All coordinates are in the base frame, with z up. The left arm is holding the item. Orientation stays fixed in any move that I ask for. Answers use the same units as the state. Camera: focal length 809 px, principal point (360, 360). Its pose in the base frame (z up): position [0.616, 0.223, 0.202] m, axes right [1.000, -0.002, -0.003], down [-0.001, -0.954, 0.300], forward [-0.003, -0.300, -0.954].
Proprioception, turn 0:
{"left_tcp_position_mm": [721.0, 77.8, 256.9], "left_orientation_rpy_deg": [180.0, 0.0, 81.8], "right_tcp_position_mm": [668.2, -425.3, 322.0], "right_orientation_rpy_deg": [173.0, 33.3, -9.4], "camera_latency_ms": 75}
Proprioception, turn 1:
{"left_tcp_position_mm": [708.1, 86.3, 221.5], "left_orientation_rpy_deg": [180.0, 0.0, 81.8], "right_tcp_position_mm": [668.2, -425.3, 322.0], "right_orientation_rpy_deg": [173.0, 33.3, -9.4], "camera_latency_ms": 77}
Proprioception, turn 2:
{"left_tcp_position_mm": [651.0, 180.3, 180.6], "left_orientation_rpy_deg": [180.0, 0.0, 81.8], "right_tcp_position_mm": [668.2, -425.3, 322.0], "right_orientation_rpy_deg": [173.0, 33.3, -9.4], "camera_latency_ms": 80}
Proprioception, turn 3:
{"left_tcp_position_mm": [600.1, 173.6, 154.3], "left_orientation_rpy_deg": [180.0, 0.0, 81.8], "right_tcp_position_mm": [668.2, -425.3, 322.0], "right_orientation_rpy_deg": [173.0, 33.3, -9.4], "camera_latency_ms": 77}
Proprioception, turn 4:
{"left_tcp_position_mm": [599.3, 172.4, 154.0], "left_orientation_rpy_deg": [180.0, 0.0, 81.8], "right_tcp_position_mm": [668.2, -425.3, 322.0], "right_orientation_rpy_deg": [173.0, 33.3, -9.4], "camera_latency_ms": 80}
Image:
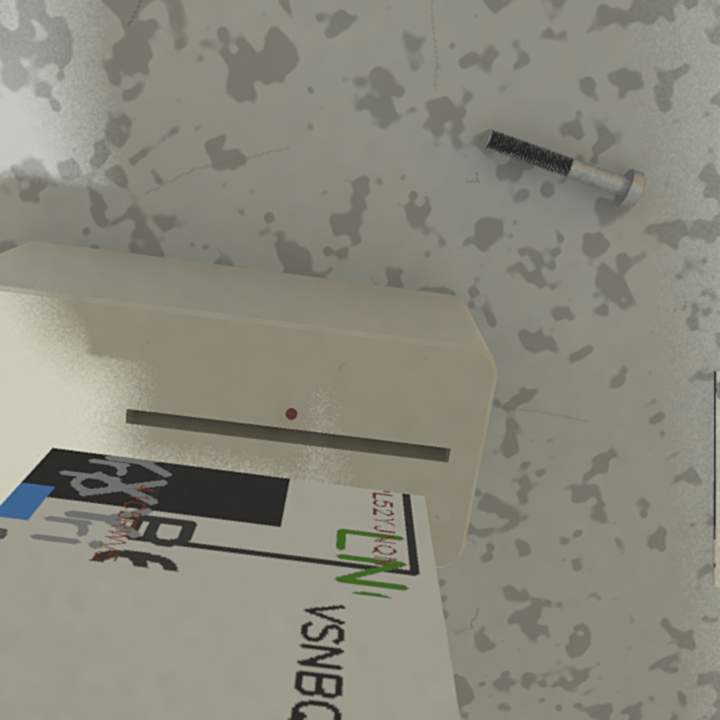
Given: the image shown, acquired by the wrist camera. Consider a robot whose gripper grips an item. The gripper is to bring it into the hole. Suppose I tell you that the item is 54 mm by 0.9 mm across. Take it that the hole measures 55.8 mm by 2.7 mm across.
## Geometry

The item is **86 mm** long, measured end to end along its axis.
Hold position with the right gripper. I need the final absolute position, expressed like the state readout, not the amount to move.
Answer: [668.2, -425.3, 322.0]
